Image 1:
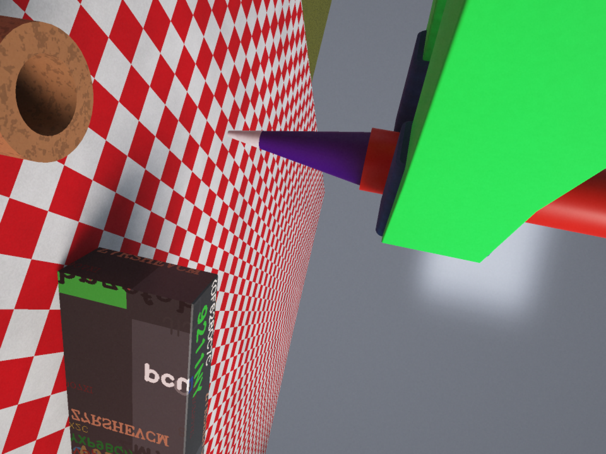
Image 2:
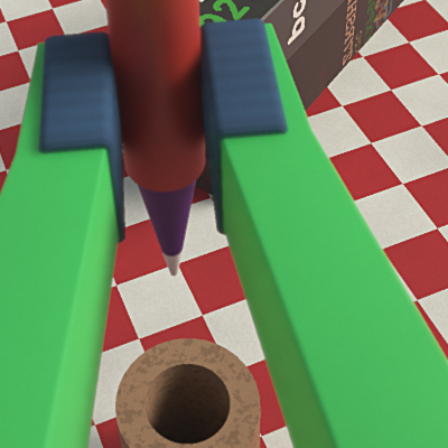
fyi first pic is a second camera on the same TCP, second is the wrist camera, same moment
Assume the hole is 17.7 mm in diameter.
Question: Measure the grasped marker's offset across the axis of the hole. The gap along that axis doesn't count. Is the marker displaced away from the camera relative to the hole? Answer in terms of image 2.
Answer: Yes
